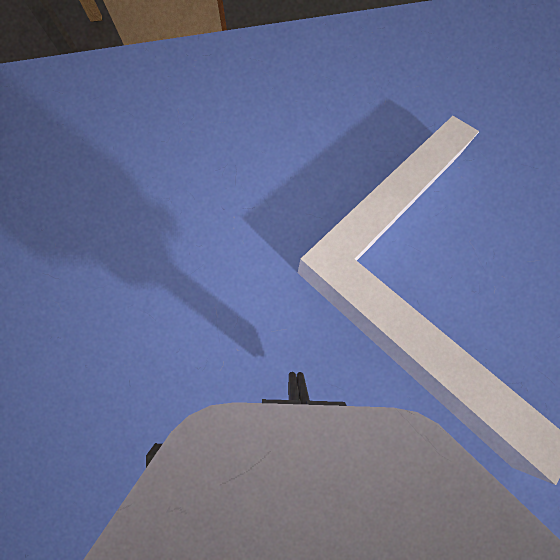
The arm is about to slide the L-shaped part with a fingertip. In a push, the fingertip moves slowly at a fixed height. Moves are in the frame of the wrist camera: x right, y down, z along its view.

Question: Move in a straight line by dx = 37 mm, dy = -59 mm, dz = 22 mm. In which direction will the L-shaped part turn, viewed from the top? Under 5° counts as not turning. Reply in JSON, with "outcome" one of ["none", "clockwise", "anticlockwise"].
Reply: {"outcome": "clockwise"}
